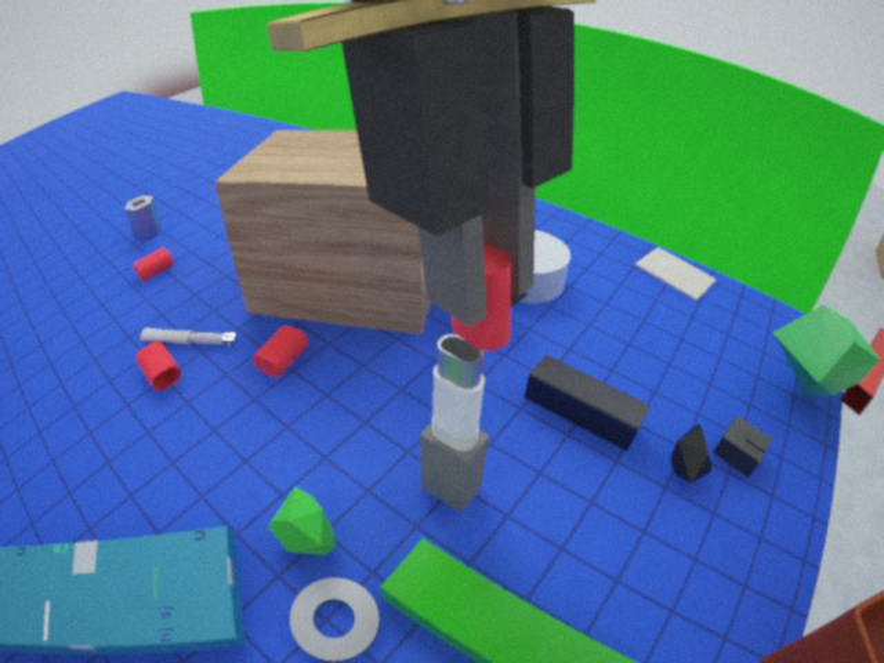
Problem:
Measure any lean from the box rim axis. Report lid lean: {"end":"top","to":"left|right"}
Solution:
{"end":"top","to":"left"}

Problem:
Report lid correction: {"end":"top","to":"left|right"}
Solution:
{"end":"top","to":"right"}

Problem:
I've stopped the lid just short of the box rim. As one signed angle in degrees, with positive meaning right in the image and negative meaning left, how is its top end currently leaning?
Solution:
-6°

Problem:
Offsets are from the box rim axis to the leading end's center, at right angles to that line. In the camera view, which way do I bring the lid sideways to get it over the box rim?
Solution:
To the left

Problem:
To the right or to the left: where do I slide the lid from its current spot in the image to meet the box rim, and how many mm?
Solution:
To the left, 6.4 mm

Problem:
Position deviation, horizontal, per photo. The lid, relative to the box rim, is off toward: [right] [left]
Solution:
Right

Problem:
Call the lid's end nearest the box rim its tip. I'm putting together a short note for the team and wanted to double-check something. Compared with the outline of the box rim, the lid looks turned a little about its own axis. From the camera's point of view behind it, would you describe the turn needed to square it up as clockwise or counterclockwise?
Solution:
Counterclockwise
